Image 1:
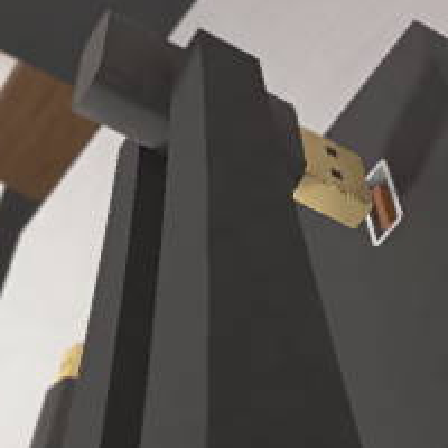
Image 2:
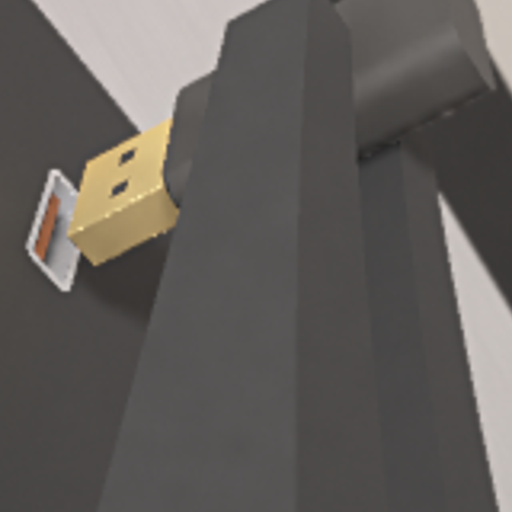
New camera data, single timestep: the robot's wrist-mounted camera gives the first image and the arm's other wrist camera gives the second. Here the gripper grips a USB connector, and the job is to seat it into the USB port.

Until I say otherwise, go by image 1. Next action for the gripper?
It's lined up and straight, so slide it straight in.
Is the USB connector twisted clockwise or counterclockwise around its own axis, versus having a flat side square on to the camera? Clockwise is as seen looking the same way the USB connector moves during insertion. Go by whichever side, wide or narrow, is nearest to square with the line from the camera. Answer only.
Clockwise
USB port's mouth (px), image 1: [379, 201]
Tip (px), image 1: [358, 191]
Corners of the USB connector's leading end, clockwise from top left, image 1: [360, 155], [375, 207], [355, 230], [342, 177]
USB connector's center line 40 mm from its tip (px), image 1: [103, 63]
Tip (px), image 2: [89, 213]
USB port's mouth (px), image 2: [59, 228]
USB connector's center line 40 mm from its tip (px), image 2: [449, 24]
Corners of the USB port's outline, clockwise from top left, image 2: [56, 174], [85, 207], [64, 286], [32, 251]
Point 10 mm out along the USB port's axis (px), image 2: [143, 184]
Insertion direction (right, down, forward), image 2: [-0.85, 0.46, 0.25]
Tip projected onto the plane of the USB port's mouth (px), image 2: [59, 229]
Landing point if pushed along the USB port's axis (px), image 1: [379, 202]
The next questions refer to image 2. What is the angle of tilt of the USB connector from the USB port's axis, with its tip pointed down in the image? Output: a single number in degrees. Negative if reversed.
0
